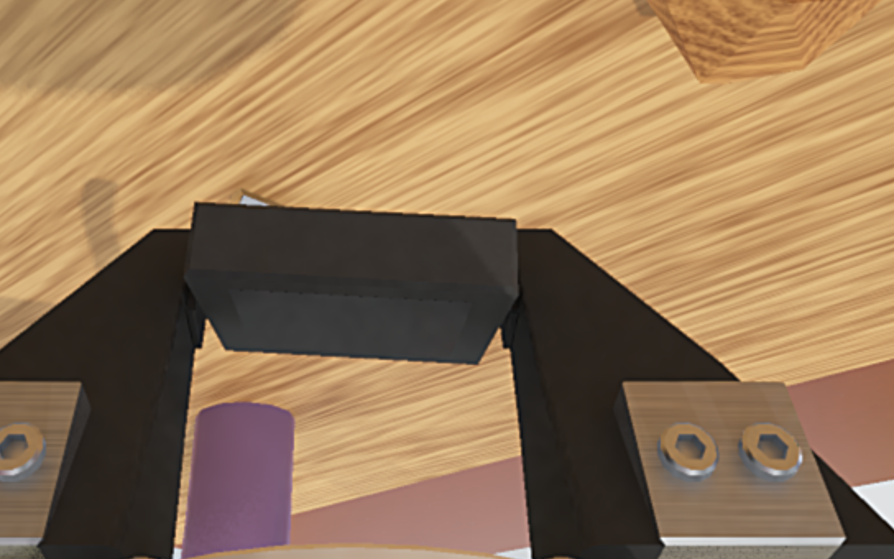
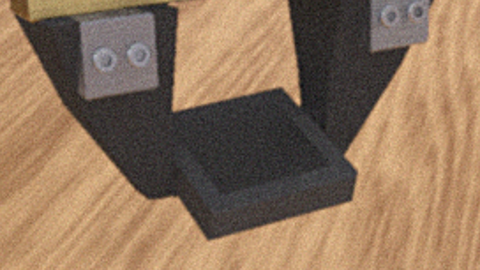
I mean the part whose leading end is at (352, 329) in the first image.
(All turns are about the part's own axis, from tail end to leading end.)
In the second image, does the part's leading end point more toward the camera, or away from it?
toward
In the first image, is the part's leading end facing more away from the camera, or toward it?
away
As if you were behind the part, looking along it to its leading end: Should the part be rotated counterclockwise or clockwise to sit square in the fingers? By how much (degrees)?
counterclockwise, 3°
